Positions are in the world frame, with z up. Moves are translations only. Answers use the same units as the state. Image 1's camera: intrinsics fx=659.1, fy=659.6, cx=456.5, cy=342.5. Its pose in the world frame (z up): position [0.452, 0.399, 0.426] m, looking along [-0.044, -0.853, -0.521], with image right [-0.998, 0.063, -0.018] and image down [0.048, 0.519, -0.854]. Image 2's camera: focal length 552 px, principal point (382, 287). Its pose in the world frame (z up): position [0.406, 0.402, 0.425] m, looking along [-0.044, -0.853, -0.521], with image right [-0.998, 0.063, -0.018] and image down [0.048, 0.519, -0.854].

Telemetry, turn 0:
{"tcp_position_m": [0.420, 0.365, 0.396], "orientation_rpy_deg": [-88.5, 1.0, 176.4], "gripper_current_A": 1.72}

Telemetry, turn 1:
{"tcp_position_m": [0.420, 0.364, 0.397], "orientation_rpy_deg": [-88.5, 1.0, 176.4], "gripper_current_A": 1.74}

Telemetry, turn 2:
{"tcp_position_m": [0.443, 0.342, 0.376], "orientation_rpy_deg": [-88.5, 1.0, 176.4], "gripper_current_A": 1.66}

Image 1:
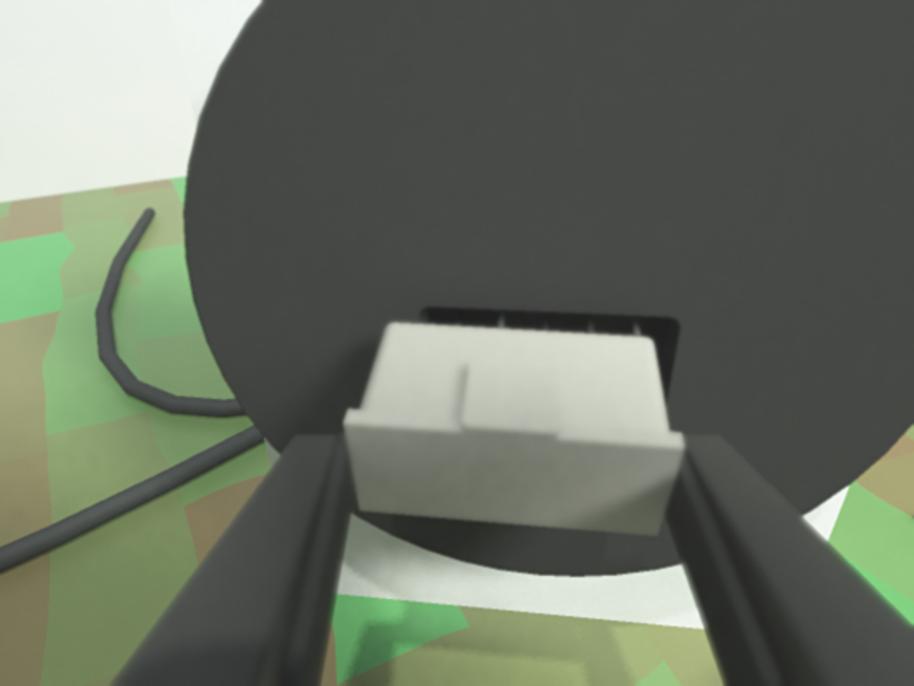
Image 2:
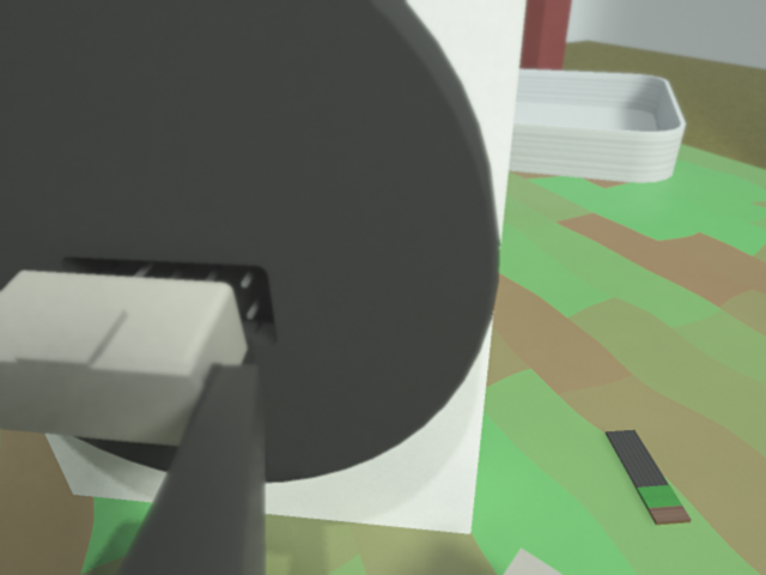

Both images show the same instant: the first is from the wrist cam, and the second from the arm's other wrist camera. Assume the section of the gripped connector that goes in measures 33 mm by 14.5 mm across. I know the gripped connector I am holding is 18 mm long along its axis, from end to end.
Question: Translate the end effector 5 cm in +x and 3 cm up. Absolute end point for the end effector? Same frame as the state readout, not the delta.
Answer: [0.493, 0.342, 0.406]
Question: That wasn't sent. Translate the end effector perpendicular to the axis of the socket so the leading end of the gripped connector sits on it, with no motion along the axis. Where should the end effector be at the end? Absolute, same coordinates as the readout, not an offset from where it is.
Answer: [0.439, 0.343, 0.376]
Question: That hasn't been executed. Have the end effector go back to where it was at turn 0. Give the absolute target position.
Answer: [0.420, 0.365, 0.396]
